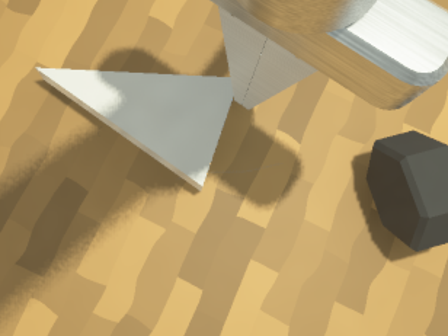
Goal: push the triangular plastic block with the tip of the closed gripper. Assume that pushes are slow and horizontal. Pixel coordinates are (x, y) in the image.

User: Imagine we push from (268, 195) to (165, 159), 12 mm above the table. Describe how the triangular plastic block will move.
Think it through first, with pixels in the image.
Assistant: In the image, it goes mostly left.
The center of mass is at (158, 114).
The push's line passes below the center of mass.
Pushing left, below the center of mass, turns it clockwise.
Answer: It slides, and turns clockwise by about 25° (seen from above).
